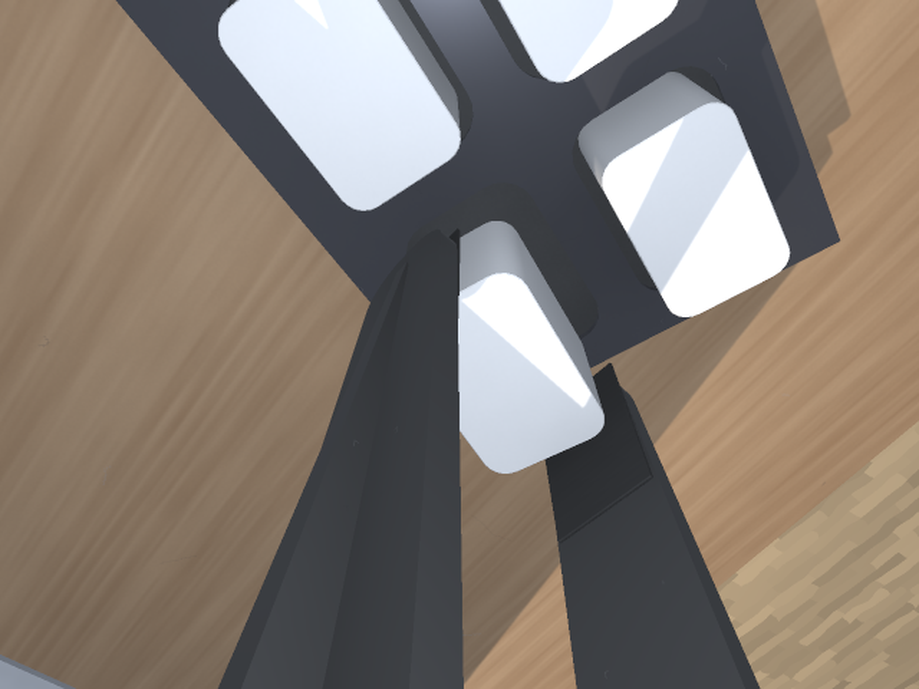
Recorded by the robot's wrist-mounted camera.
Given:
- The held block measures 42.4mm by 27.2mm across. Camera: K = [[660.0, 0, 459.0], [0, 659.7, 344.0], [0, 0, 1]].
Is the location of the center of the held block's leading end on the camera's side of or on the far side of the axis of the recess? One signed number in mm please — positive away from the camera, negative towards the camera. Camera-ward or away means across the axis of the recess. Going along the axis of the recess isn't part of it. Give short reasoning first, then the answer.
Leading end at (498, 316), recess at (505, 286)
Gap along the axis ≈ 11.8 mm
Pushed straight in, it lands at (494, 292)
Its miss has a component of 4.2 px away from the camera
Scale that way ≈ 3.56 px/mm
Offset = 4.2 / 3.56 = 1.2 mm
Answer: 1.2

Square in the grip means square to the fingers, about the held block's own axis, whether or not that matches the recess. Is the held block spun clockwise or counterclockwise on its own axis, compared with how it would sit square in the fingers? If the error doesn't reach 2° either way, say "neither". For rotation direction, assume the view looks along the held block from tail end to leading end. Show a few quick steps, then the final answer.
Across its leading end, its midline runs from (448, 342) to (550, 289)
Square in the fingers, that would run from (458, 353) to (540, 277)
So it's rolled about 16° clockwise
Answer: clockwise

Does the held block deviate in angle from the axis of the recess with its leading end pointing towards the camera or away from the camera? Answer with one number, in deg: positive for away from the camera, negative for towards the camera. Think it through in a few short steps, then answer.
If it were straight, the held block would be seen about 31° from end-on
It's seen about 28° from end-on
Its tail end leans 31 - 28 = 3° towards the camera, so its leading end points away from the camera
Answer: 3

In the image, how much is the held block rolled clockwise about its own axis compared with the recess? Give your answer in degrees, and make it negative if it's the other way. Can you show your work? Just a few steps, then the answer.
Across its leading end, its midline runs from (448, 342) to (550, 289)
Matched to the recess, that would run from (449, 344) to (549, 287)
So it's rolled about 2° clockwise
Answer: 2

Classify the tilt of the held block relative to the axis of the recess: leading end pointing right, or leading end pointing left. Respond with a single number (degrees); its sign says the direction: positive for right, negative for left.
1
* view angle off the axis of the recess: 29°
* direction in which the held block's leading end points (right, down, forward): [0.01, -0.50, 0.87]
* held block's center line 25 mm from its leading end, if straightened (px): (507, 380)
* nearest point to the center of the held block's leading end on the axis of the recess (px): (509, 310)
